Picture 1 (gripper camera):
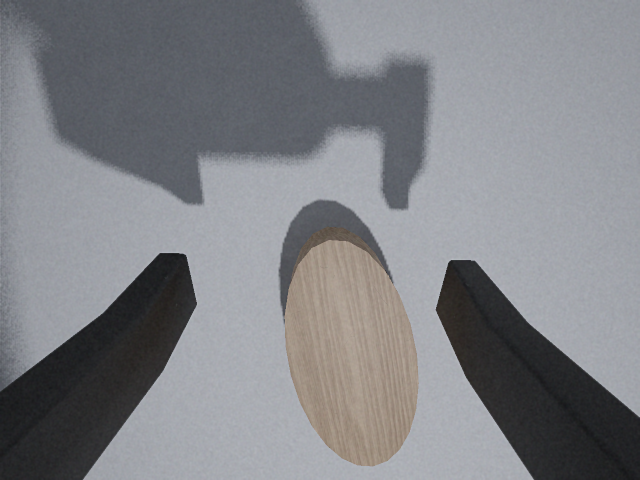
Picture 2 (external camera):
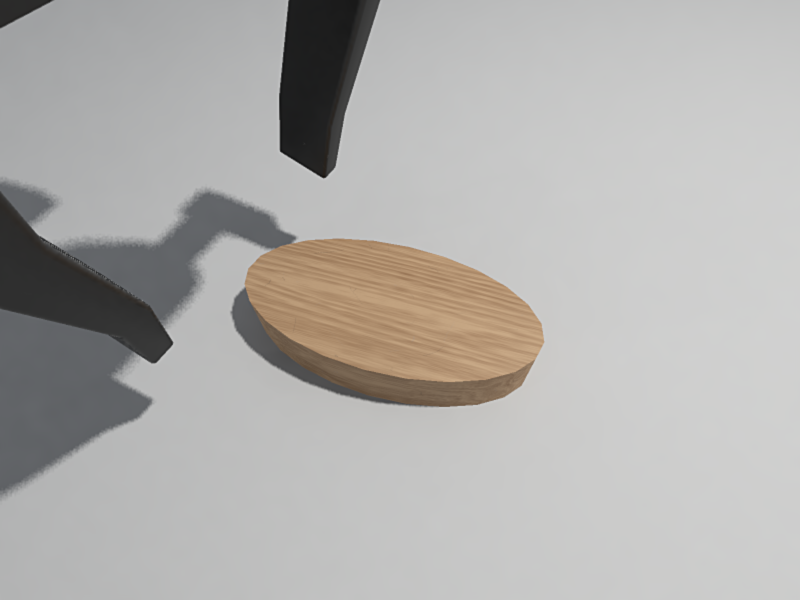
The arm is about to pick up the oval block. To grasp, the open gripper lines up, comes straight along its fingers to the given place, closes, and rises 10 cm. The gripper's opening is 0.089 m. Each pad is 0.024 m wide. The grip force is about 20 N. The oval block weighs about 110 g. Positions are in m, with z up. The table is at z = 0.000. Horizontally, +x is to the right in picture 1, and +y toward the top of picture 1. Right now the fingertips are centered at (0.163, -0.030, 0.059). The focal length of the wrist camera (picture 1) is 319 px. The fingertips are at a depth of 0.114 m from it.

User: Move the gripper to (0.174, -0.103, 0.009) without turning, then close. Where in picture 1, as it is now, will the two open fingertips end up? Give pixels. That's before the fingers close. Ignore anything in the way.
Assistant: (259, 365) and (416, 369)

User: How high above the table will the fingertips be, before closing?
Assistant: 0.009 m

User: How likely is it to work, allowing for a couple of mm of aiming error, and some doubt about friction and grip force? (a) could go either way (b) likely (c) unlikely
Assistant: b
